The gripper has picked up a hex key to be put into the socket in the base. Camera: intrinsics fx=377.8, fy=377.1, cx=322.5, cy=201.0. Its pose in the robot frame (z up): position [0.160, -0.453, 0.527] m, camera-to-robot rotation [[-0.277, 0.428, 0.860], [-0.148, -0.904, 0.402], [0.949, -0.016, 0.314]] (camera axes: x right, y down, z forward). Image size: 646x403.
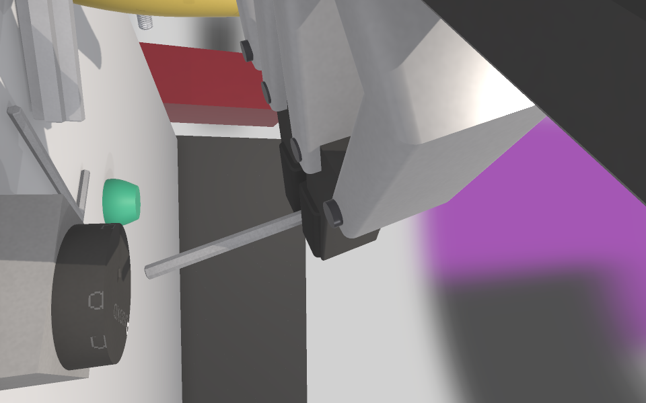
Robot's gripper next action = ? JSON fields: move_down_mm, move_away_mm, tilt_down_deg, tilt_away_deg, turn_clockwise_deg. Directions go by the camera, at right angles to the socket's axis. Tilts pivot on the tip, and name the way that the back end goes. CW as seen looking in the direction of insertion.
{"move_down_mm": 0.0, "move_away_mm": 0.0, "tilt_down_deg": 17, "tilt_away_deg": 8, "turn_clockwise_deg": -12}
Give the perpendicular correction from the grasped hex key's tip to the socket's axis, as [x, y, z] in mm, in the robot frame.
[0.0, 0.0, 0.0]
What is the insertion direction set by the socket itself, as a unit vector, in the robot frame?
[0.00, 0.00, -1.00]
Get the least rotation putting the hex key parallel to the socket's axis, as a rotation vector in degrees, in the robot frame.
[15, 12, 0]
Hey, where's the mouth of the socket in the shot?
(118, 274)
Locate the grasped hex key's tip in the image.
(146, 272)
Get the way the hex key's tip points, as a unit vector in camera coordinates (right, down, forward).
[-0.92, 0.33, -0.23]
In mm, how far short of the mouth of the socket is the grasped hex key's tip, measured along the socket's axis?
6 mm
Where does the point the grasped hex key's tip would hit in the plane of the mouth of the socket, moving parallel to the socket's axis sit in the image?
(118, 274)
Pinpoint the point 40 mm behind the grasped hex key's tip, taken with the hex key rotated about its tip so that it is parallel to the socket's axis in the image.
(301, 262)
